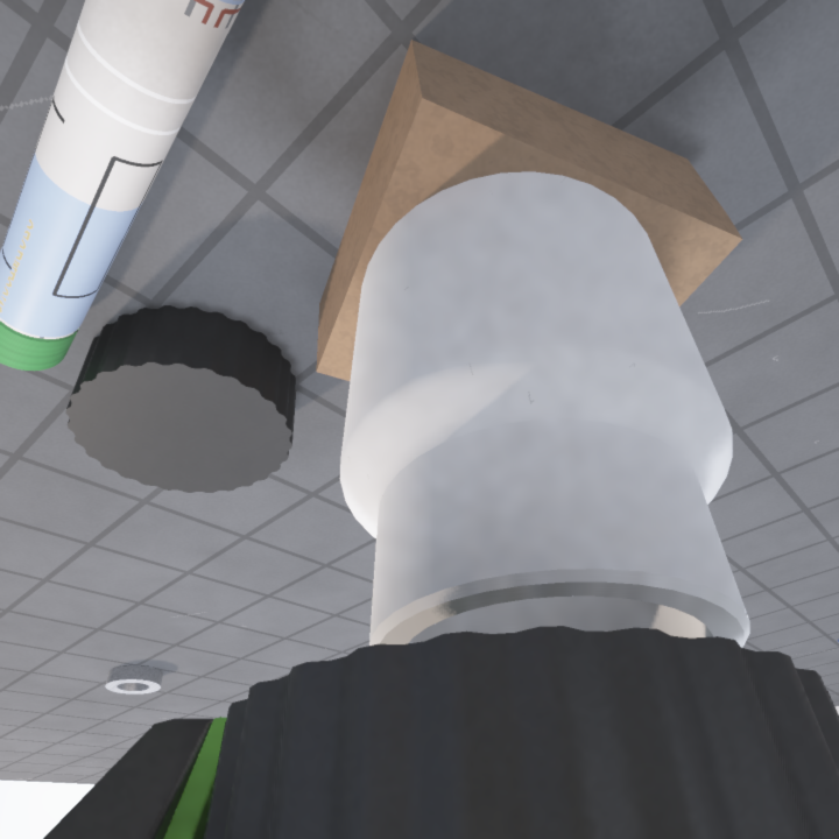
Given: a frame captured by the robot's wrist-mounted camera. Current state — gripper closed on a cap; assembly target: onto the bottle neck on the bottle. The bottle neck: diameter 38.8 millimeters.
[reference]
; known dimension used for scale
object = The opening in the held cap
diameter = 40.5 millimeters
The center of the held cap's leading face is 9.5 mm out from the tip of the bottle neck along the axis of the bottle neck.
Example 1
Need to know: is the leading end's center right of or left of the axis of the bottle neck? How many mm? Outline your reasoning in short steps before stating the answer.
Leading end at (513, 735), bottle neck at (552, 660)
Gap along the axis ≈ 9.5 mm
Pushed straight on, it lands at (504, 622)
Its miss has a component of 44.0 px left
Scale that way ≈ 10.22 px/mm
Offset = 44.0 / 10.22 = 4.3 mm
Final answer: left, 4.3 mm
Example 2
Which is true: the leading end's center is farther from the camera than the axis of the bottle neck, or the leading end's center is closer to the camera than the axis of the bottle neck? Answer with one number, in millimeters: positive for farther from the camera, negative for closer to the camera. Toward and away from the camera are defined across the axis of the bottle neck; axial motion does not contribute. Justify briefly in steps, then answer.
Leading end at (513, 735), bottle neck at (552, 660)
Gap along the axis ≈ 9.5 mm
Pushed straight on, it lands at (504, 622)
Its miss has a component of 41.0 px closer to the camera
Scale that way ≈ 3.7 px/mm
Offset = 41.0 / 3.7 = 11.1 mm
Final answer: -11.1
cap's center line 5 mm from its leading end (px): (521, 807)
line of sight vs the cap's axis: 77°
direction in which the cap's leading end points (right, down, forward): [-0.01, -0.76, 0.66]
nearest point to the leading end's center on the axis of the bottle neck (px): (566, 762)
